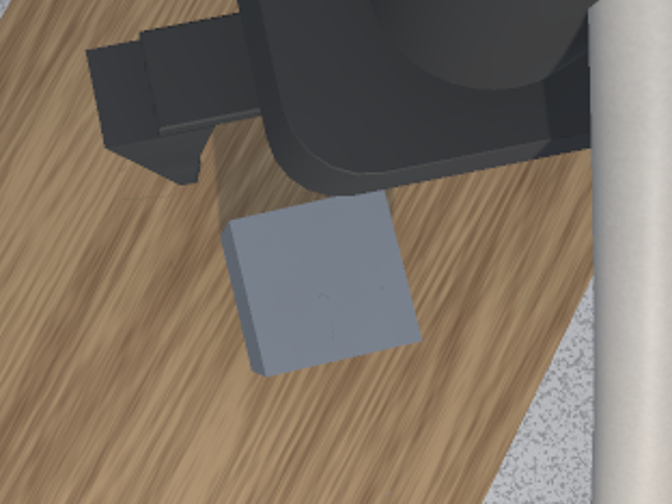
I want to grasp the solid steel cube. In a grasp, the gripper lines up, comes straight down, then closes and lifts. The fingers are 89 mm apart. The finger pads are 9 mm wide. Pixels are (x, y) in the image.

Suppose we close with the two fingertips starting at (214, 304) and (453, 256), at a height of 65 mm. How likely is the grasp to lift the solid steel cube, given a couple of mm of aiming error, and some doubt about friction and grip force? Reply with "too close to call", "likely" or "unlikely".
unlikely
